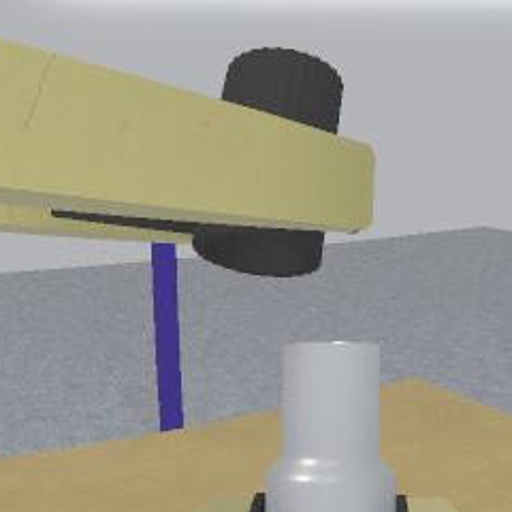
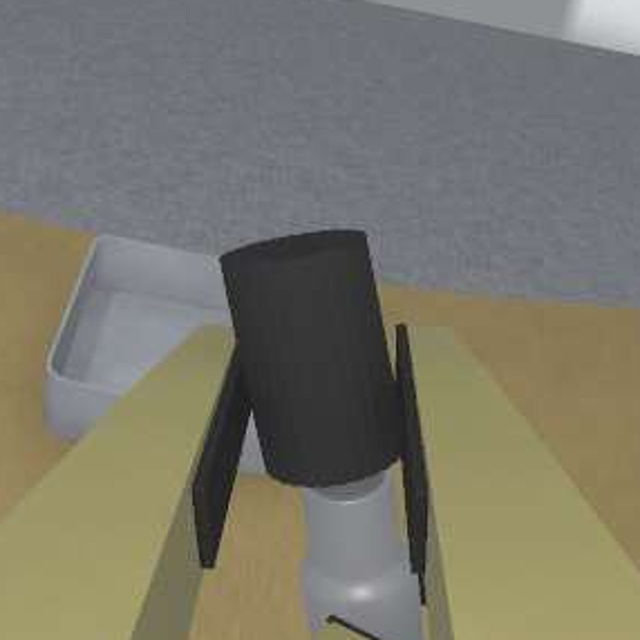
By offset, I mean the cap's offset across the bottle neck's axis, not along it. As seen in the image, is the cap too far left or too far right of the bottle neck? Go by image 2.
Too far left
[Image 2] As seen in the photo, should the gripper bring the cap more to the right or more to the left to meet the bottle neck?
It should bring it more to the right.
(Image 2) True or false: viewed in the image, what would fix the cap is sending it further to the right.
True
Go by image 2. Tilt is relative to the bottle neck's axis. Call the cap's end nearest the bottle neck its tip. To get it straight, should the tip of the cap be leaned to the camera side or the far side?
Lean it 9.8° to the far side.
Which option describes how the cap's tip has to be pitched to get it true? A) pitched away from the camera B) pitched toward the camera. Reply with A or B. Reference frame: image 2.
A
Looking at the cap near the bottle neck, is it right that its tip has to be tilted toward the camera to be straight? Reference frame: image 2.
No
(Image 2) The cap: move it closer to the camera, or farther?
Farther
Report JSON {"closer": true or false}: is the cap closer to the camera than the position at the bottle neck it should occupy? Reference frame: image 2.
{"closer": true}
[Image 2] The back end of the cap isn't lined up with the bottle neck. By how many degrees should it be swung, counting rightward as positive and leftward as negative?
+4.5°
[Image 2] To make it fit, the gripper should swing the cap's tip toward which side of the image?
Left
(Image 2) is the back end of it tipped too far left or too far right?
left
